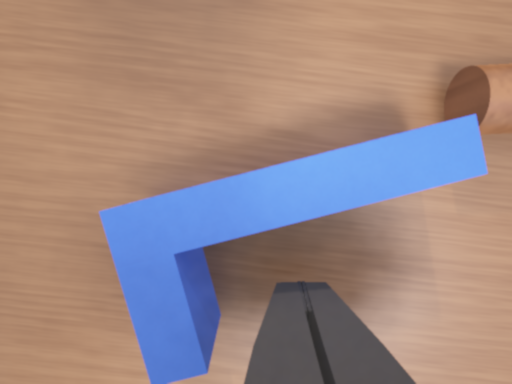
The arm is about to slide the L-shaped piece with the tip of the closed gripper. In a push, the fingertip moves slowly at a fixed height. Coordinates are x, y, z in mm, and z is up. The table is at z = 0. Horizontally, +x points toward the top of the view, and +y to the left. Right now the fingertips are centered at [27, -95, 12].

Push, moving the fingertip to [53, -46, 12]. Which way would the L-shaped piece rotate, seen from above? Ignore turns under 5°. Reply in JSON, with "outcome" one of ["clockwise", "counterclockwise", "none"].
{"outcome": "clockwise"}
